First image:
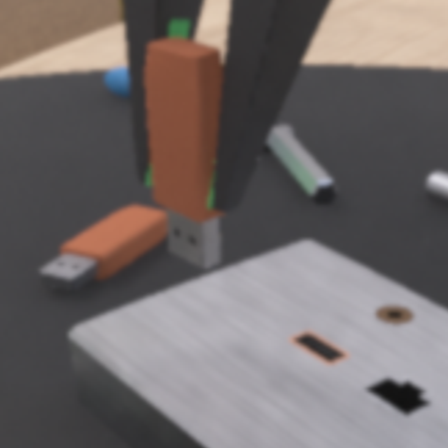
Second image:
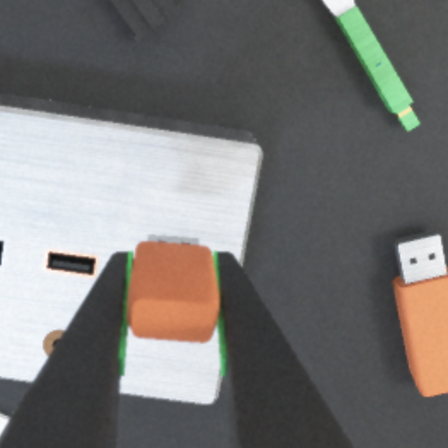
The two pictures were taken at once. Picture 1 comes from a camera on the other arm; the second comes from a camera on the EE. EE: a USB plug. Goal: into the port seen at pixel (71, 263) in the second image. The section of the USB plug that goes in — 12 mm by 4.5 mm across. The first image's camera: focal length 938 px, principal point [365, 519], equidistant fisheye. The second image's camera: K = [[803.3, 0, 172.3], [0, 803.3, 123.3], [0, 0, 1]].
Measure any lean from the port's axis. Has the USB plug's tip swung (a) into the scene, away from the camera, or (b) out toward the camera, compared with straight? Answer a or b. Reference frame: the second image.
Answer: a
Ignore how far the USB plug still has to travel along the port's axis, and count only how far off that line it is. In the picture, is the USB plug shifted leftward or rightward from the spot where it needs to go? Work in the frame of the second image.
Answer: It's shifted rightward.
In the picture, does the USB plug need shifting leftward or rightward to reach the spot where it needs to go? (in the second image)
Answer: It needs shifting leftward.
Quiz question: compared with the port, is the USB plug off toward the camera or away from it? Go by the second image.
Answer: Toward it
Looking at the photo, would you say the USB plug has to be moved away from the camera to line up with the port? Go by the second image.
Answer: Yes
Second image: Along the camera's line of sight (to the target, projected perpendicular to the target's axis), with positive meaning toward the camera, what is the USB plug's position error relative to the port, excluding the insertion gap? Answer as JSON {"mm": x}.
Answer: {"mm": 14}
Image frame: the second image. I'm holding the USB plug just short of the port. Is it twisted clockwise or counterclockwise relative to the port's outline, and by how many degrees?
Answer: Counterclockwise, 4 degrees.
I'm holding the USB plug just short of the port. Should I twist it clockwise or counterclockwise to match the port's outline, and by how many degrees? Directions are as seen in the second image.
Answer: Clockwise, 4 degrees.
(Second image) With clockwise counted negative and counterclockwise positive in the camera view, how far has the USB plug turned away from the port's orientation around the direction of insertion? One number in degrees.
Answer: +4°
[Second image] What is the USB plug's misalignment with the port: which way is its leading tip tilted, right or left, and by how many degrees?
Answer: Right, 2 degrees
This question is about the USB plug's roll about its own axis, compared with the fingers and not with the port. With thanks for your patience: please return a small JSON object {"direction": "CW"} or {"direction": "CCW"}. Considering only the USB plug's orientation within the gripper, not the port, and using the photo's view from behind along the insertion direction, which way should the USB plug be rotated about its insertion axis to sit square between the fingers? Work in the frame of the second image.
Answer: {"direction": "CCW"}
